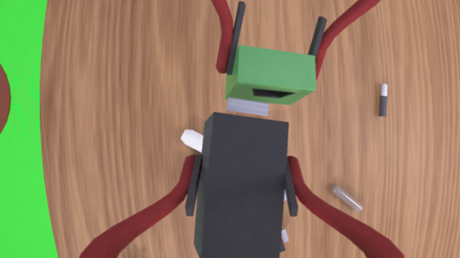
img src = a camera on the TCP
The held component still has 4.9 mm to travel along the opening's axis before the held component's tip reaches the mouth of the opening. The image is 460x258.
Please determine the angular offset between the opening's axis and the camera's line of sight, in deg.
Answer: 74.4°
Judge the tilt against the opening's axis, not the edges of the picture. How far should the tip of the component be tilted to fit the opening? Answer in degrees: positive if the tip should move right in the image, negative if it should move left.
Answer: -3.1°
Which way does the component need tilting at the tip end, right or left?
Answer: Left
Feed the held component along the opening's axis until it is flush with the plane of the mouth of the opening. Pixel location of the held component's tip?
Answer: (246, 91)
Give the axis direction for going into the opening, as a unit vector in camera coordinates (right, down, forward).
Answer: [0.02, -0.96, 0.29]
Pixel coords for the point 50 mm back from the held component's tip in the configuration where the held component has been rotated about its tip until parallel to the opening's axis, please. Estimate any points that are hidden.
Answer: (242, 221)
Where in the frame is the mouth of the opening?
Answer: (270, 93)
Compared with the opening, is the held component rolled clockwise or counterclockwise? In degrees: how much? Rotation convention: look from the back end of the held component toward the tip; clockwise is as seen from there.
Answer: clockwise, 1.5°
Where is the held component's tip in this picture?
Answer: (245, 102)
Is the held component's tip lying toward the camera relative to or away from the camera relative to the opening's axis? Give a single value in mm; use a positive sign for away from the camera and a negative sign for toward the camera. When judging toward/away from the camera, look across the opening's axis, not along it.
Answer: -3.2
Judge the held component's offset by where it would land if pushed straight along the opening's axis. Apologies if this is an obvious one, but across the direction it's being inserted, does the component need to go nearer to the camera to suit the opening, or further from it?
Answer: further
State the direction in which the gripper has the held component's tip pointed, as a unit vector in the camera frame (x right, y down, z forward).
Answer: [0.07, -0.95, 0.30]
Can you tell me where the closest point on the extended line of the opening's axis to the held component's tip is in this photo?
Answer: (270, 104)
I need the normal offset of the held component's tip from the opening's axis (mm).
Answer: 11.2 mm
